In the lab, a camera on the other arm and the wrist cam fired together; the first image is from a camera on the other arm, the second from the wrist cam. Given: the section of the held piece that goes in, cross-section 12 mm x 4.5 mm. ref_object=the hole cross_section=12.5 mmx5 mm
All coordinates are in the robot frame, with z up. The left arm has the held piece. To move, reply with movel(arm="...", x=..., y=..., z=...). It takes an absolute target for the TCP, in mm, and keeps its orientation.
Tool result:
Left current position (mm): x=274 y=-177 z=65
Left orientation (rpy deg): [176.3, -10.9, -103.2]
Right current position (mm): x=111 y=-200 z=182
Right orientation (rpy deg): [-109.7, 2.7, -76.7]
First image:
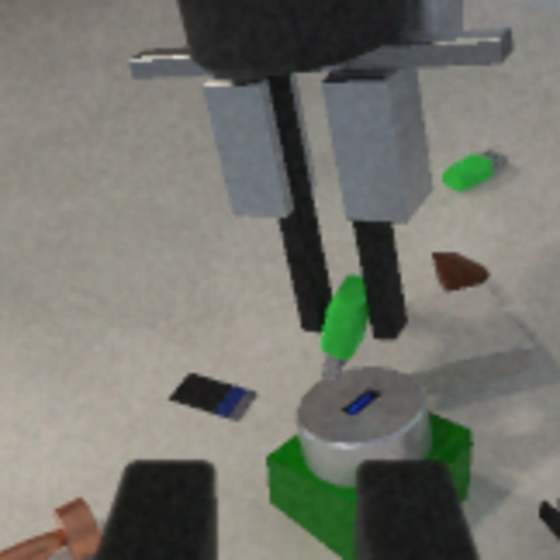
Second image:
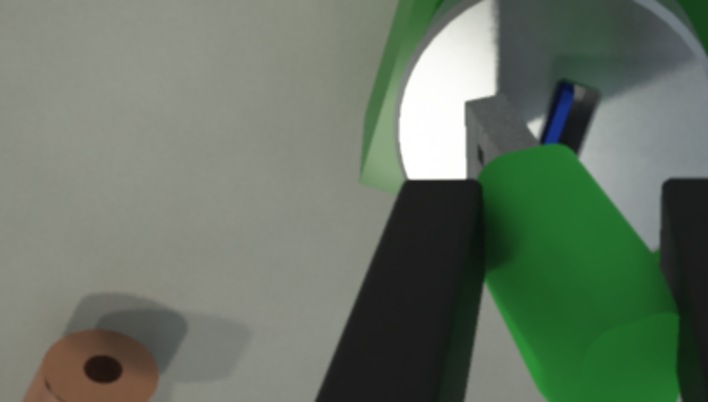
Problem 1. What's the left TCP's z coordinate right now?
65 mm

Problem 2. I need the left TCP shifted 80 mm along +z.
movel(arm="left", x=274, y=-177, z=145)
